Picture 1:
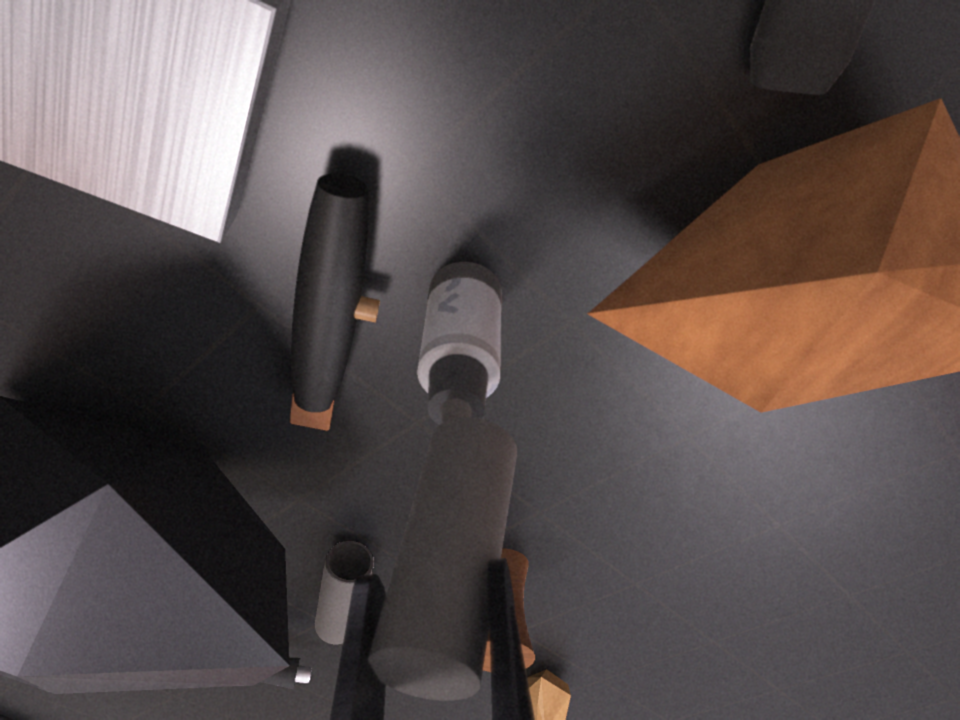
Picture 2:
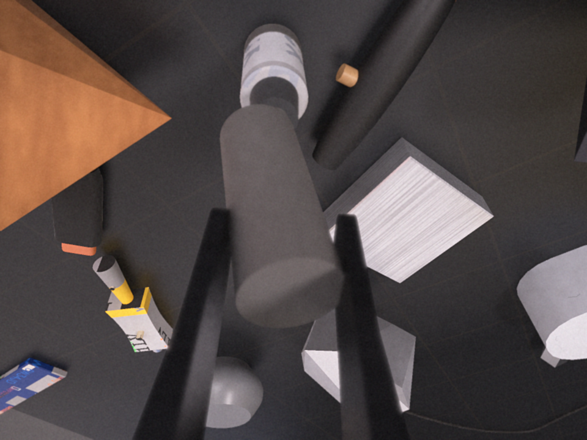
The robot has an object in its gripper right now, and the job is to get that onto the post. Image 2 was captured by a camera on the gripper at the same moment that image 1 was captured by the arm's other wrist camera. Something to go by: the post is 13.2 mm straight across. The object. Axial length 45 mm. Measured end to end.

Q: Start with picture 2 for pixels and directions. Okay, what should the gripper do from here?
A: Tilt the object's back end 8° to the left, pivoting on its leading end. Move the object 4.1 mm to the right and 0.8 mm away from the viewer. Then slide it straight on.
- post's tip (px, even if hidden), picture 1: (453, 434)
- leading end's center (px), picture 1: (474, 446)
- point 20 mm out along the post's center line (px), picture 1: (447, 516)
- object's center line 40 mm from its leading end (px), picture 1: (431, 640)
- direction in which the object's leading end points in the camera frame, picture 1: [0.16, -0.66, 0.73]
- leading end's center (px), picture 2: (257, 137)
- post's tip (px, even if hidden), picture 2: (275, 134)
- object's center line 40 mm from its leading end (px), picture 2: (286, 269)
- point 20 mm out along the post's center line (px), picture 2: (276, 186)
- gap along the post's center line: 3.0 mm
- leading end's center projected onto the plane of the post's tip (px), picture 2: (257, 131)
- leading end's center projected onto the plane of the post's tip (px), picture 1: (474, 434)
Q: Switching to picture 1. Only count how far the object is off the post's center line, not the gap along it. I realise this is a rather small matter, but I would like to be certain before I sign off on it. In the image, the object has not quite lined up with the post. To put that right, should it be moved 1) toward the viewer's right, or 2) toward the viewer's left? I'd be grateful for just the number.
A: 2
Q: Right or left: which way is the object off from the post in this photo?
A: It's off to the right.
